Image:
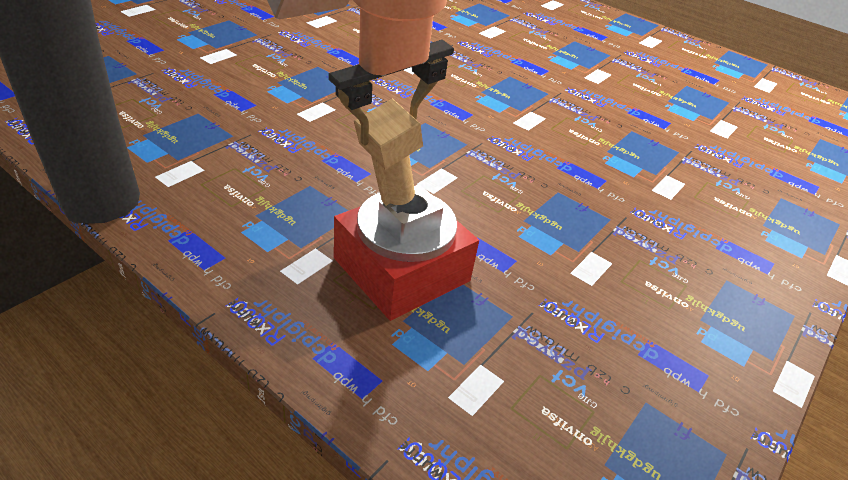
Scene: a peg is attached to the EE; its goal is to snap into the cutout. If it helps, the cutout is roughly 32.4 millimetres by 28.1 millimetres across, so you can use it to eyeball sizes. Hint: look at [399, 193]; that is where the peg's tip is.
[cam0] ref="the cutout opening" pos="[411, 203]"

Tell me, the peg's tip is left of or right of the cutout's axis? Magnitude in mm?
Left, 11.3 mm
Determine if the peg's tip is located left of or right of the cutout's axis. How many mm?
Left, 11.3 mm
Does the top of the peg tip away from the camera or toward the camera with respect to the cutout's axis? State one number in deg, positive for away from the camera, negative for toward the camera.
-14.6
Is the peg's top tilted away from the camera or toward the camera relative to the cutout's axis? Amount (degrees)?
Toward, 14.6°
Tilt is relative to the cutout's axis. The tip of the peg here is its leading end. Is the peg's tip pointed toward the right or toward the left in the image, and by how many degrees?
Toward the right, 10.1°
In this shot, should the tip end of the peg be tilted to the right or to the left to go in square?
It should be tilted to the left.
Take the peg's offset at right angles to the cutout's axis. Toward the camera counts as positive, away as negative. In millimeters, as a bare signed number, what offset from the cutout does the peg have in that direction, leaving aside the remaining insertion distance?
-4.8
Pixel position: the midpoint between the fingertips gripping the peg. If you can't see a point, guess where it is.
[388, 135]
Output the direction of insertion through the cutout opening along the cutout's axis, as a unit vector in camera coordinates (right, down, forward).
[-0.10, 0.75, 0.66]
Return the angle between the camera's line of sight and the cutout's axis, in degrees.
51.9°
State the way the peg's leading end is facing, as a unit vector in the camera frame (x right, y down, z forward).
[0.09, 0.57, 0.82]
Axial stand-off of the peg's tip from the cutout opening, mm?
6.4 mm
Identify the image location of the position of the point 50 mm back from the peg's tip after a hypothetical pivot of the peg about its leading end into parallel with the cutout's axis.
[404, 146]
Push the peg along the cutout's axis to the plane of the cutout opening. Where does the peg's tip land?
[399, 198]
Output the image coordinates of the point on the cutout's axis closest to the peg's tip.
[412, 197]
